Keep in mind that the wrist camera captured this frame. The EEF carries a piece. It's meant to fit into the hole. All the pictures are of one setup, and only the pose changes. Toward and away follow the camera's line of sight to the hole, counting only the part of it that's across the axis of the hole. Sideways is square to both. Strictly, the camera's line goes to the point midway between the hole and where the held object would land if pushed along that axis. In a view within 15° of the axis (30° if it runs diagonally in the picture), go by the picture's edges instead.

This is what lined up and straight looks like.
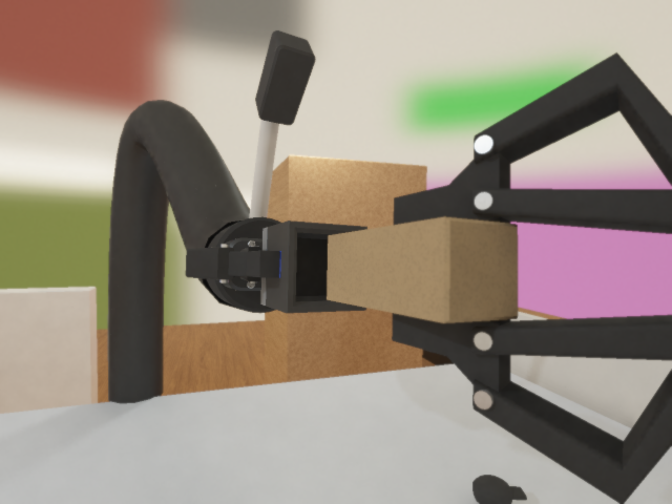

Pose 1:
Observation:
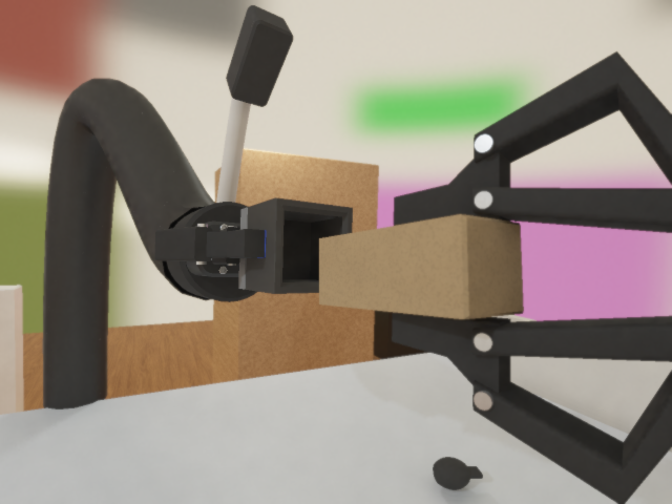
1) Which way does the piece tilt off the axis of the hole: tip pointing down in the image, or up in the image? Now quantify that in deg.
down, 2.1°
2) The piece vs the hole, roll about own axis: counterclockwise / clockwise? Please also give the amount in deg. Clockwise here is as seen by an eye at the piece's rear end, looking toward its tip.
0.0°
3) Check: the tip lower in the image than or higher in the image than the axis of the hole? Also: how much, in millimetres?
lower, 10 mm
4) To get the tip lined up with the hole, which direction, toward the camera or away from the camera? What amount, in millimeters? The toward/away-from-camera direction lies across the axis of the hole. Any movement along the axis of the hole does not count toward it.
away, 1 mm
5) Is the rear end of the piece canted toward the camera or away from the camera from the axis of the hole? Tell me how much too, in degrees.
away, 0.1°
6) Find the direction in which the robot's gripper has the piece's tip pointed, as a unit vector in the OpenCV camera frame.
[-0.55, 0.06, 0.83]

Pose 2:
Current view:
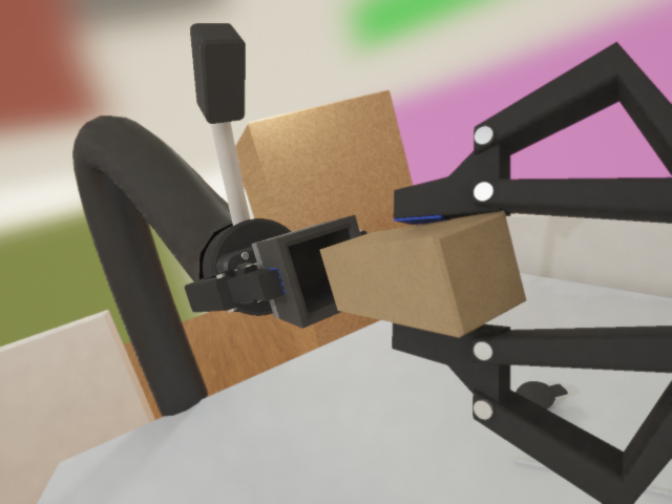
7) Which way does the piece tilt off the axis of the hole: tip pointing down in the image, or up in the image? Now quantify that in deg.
down, 0.4°
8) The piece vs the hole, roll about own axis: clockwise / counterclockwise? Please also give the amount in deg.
0.0°
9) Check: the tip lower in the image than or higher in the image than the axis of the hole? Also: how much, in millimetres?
0 mm
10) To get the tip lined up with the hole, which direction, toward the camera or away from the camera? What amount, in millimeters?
toward, 1 mm
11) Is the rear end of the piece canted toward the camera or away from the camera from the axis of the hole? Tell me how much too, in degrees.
toward, 0.1°
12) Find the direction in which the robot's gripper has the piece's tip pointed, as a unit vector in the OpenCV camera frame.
[-0.43, 0.04, 0.90]

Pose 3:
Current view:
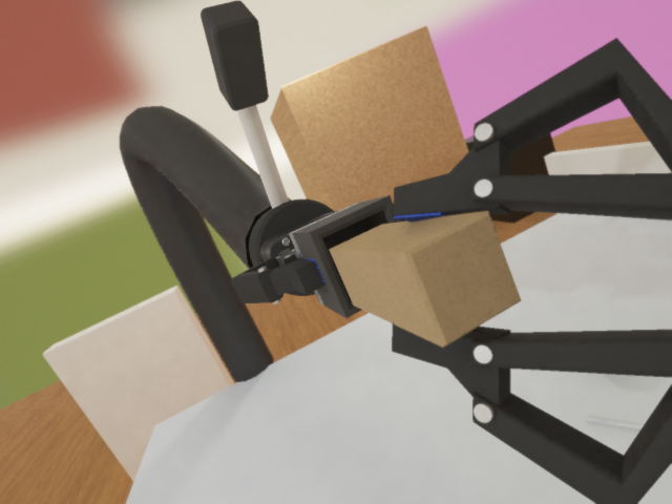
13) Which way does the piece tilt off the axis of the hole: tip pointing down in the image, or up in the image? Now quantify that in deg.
down, 0.6°
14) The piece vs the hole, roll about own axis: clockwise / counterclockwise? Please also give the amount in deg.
clockwise, 0.1°
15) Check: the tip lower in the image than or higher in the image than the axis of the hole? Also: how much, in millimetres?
lower, 4 mm
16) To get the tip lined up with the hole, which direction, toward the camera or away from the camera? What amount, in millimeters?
away, 4 mm
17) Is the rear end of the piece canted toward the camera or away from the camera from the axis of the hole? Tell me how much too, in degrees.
toward, 1.9°
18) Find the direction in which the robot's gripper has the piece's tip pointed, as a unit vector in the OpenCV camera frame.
[-0.27, -0.02, 0.96]

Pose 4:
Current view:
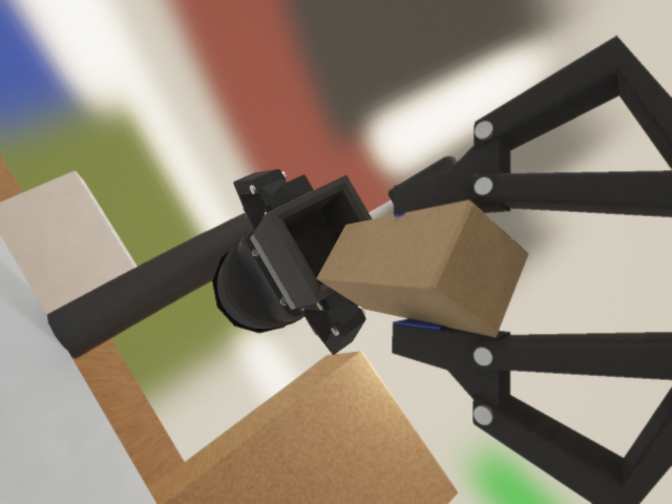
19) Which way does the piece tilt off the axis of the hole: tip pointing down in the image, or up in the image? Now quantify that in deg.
up, 11.3°
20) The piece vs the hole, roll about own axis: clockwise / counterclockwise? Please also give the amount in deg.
counterclockwise, 30.9°
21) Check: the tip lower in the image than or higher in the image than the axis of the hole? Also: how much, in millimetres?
lower, 16 mm
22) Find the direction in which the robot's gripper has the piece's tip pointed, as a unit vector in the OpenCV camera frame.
[-0.43, 0.03, 0.90]

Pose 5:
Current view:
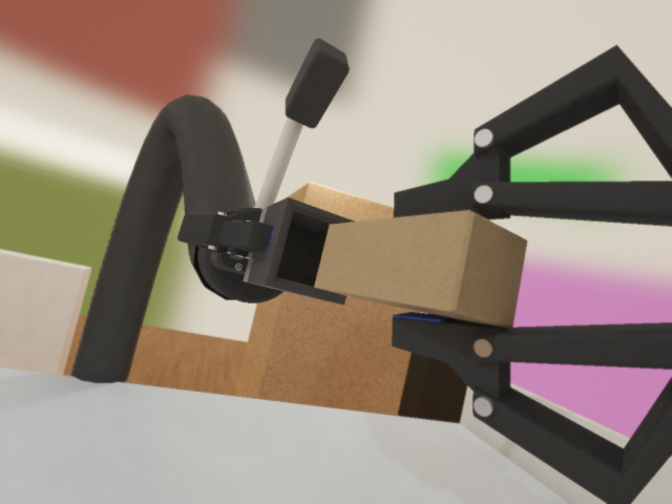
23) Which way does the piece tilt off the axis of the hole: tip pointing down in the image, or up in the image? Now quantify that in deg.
up, 2.2°
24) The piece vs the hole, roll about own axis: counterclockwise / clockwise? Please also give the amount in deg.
counterclockwise, 0.1°
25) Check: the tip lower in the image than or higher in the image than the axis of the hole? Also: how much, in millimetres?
lower, 5 mm
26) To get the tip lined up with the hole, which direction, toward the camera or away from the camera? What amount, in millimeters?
toward, 1 mm
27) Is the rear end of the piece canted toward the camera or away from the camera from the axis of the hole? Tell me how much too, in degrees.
away, 6.1°
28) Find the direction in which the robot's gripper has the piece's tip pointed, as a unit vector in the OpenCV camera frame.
[-0.53, -0.01, 0.85]

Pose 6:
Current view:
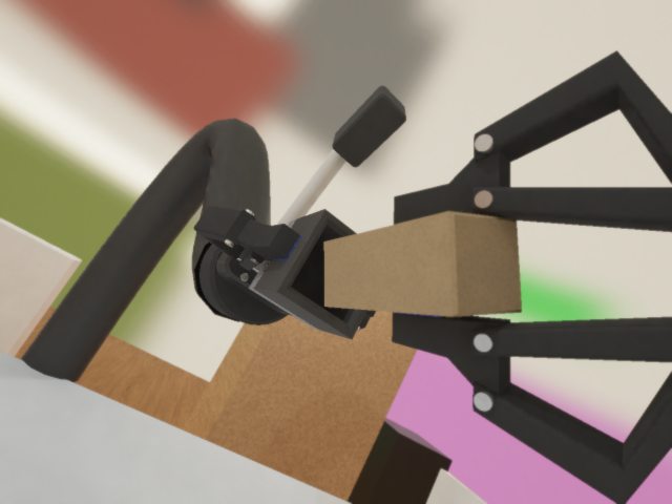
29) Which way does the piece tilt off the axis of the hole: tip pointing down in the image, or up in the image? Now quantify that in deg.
down, 1.9°
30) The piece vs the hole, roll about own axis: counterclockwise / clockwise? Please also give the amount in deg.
counterclockwise, 31.5°
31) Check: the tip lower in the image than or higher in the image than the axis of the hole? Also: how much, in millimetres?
0 mm
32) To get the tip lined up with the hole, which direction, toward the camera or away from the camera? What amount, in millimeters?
0 mm
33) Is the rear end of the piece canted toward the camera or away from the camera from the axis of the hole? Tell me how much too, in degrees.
away, 1.4°
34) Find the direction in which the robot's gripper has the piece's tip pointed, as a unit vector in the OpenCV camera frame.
[-0.47, 0.09, 0.88]

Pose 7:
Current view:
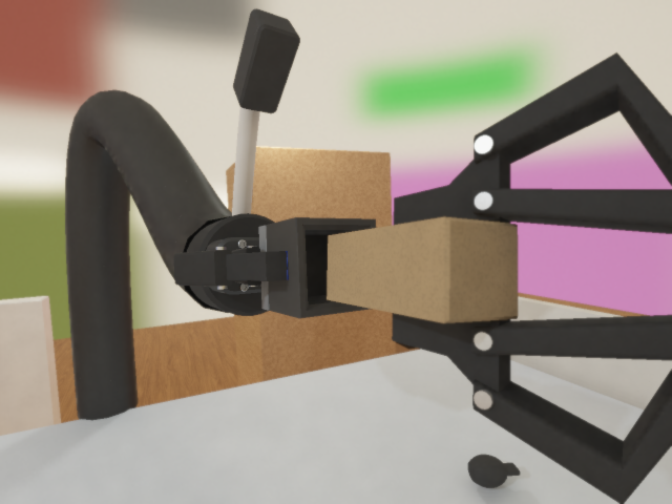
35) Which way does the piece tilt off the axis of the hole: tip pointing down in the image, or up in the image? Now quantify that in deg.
up, 0.4°
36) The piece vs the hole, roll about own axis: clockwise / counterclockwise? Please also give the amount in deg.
clockwise, 3.9°
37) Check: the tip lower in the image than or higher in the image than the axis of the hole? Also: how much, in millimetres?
lower, 1 mm
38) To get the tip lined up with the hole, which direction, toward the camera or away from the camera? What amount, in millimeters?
0 mm
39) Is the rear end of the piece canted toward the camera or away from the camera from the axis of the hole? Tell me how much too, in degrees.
toward, 5.4°
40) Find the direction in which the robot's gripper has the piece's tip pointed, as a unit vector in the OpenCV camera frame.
[-0.43, 0.03, 0.90]
